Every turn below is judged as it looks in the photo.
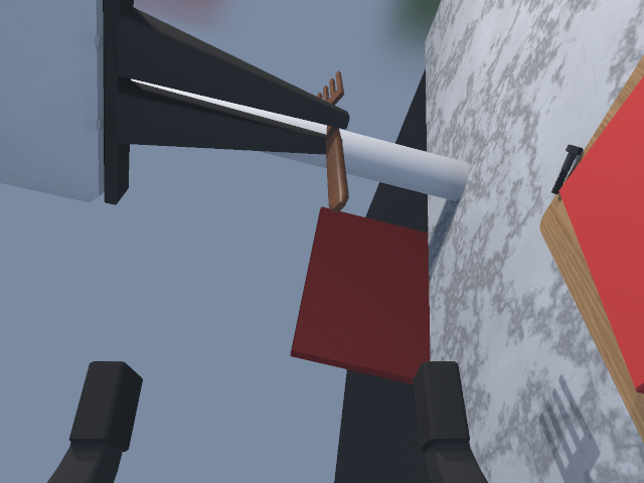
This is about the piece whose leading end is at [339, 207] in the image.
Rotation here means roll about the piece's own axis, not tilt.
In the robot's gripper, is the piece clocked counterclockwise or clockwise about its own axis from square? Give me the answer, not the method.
clockwise

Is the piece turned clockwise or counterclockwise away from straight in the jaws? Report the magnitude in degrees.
26° clockwise
